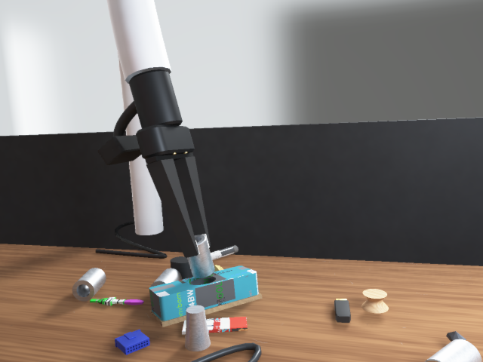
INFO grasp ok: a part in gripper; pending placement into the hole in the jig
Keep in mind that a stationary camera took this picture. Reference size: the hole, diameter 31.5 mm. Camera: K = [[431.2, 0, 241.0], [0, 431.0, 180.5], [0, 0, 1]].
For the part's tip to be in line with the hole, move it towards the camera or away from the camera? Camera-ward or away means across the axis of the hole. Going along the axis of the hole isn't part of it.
Towards
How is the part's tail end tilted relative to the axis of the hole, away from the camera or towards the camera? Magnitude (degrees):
Towards, 14 deg
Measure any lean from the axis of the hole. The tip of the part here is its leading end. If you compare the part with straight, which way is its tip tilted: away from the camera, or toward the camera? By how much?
Away from the camera, 14 degrees
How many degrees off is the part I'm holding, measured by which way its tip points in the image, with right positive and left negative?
9°
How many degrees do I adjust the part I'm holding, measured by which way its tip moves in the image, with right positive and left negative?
-9°
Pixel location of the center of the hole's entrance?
[201, 280]
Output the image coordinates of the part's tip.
[203, 271]
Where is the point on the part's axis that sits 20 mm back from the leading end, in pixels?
[199, 258]
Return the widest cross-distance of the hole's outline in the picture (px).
25 px
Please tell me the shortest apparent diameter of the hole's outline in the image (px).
7 px
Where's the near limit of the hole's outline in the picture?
[202, 284]
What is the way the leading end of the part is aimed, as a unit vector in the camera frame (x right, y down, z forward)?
[0.22, 0.92, 0.33]
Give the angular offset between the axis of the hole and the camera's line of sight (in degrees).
73 deg
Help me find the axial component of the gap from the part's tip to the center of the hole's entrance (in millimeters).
7 mm
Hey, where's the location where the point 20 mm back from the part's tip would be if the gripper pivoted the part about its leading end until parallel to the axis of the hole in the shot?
[202, 256]
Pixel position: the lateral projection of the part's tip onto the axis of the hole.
[201, 274]
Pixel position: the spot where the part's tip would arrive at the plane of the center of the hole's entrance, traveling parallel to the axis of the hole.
[204, 277]
